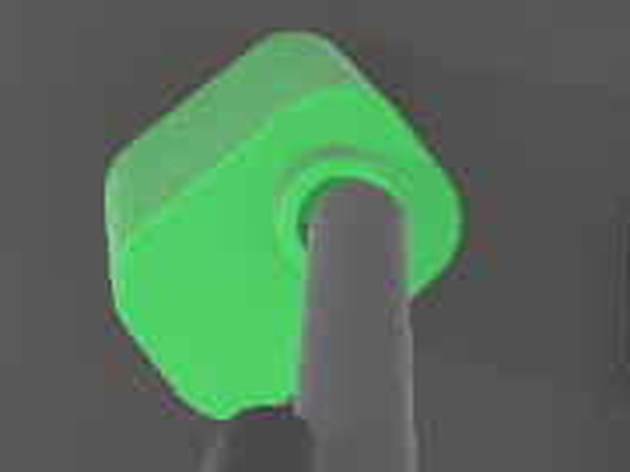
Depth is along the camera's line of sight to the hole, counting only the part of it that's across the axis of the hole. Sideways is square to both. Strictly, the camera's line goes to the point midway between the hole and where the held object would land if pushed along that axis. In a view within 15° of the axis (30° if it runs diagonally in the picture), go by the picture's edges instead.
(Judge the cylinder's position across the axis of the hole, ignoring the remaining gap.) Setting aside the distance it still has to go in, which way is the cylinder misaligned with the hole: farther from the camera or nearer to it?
Nearer
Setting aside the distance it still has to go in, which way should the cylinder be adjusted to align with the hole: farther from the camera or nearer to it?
Farther
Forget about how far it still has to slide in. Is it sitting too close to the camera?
Yes
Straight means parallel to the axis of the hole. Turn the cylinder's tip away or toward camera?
away
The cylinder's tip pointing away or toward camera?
toward
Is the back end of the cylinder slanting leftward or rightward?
It slants leftward.
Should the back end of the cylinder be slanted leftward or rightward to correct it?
It should be slanted rightward.
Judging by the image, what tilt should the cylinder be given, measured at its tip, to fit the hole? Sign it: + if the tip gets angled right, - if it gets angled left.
-14°
